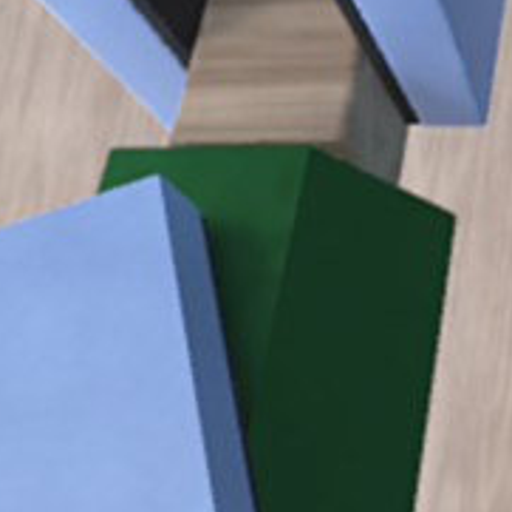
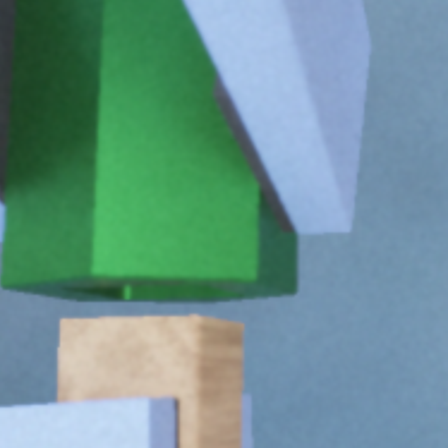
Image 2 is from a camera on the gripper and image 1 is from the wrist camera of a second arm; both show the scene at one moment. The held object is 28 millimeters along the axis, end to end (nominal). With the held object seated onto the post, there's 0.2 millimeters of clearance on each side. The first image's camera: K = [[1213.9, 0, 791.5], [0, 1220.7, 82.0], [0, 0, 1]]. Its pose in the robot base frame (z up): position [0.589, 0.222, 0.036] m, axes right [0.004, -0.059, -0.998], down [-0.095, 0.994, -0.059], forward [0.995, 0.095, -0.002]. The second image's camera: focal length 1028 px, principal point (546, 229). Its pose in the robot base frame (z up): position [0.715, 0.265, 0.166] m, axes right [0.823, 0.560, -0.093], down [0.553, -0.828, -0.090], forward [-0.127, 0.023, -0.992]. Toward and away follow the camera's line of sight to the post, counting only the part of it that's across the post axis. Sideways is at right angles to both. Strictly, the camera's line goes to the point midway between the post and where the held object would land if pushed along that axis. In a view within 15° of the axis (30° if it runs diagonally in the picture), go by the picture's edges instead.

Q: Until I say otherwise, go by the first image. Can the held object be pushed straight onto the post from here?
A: Yes. It's lined up and straight, so guide it straight on.
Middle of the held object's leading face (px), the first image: (279, 215)
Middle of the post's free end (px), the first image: (287, 181)
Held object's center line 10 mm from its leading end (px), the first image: (249, 348)
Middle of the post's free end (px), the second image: (157, 321)
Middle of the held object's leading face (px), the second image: (158, 292)
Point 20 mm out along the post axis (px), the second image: (164, 114)
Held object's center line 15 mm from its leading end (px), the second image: (163, 136)
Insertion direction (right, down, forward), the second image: [0.02, 0.99, -0.15]
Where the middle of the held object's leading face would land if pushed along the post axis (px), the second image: (157, 321)
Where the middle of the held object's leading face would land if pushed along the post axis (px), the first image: (287, 181)
